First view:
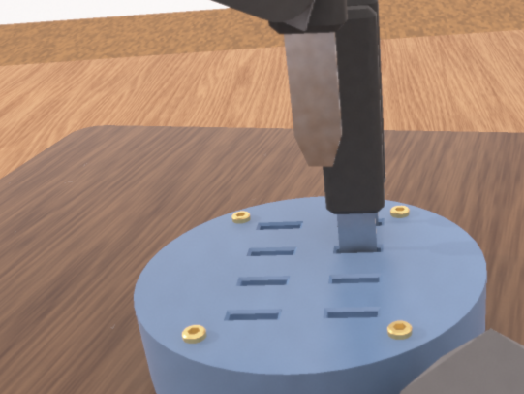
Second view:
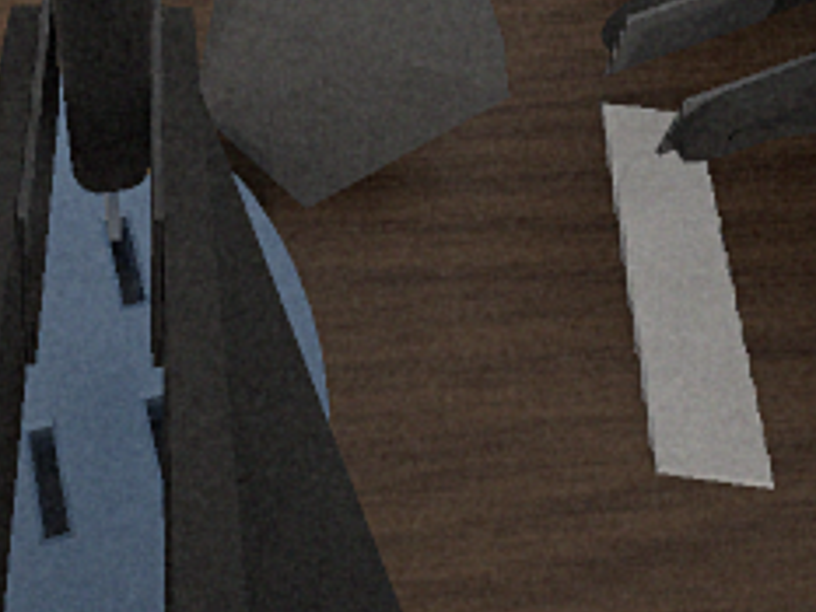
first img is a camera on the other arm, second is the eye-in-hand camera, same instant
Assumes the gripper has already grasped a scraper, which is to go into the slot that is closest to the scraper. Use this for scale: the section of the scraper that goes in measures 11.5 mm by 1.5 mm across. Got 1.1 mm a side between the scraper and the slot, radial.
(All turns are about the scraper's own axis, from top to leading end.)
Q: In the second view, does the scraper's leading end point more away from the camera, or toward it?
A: Away
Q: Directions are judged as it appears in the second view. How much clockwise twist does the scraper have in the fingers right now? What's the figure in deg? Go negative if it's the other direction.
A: -9
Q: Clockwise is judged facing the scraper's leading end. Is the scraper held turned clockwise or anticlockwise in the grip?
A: Clockwise
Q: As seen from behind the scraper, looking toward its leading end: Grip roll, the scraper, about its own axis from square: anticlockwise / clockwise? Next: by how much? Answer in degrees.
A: 9° anticlockwise
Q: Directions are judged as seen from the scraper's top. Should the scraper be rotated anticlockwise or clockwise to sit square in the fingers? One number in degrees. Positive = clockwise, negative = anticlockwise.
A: 9
